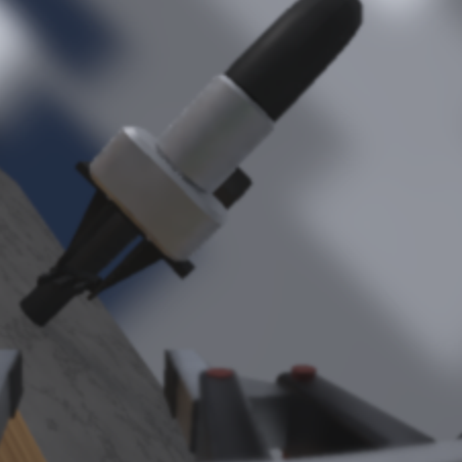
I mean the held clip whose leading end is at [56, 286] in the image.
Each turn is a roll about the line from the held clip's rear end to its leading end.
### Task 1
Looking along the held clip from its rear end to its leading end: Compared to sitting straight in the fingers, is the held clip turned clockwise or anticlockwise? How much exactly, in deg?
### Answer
Clockwise, 31.0°

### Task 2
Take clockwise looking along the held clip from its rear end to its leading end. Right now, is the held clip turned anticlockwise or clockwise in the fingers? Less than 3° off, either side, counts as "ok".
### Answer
Clockwise
